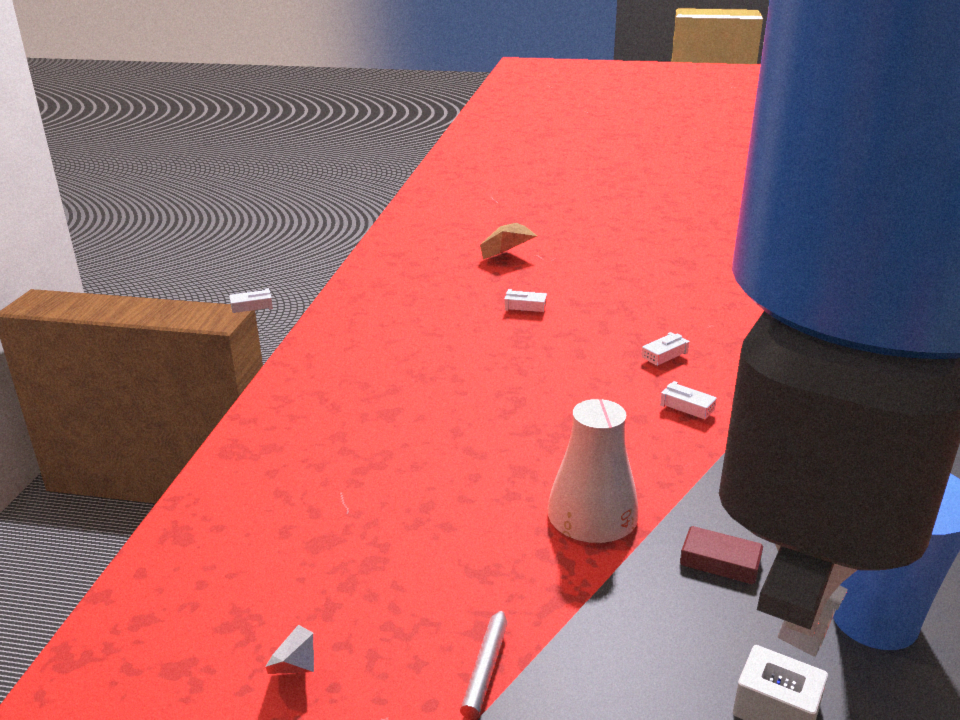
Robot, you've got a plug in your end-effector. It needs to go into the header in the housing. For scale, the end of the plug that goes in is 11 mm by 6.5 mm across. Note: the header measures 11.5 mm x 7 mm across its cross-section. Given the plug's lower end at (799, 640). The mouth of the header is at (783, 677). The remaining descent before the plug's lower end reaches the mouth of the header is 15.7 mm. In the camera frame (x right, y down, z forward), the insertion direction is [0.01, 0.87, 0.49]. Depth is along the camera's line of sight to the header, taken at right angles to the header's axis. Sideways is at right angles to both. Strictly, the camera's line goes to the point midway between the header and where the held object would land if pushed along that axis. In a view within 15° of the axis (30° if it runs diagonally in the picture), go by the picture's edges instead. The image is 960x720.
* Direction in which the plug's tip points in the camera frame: [-0.07, 0.84, 0.53]
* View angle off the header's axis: 44 degrees
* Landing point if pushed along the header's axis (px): (790, 679)

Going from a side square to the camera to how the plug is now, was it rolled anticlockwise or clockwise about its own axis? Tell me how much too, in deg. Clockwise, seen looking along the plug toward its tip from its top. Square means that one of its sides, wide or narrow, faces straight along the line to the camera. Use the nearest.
5 degrees clockwise

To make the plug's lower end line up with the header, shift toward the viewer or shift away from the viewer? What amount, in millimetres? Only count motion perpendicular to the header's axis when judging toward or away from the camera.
0.1 mm away

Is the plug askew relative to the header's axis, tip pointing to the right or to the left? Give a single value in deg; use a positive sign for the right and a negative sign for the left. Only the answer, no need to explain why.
-5

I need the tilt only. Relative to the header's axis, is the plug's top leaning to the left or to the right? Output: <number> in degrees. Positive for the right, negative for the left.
5

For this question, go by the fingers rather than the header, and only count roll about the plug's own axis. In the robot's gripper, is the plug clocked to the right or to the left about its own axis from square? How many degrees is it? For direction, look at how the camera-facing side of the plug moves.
5 degrees left

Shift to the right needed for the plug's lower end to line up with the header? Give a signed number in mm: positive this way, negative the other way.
-2.0

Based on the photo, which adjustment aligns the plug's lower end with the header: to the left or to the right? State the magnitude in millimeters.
2.0 mm left
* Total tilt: 5 degrees
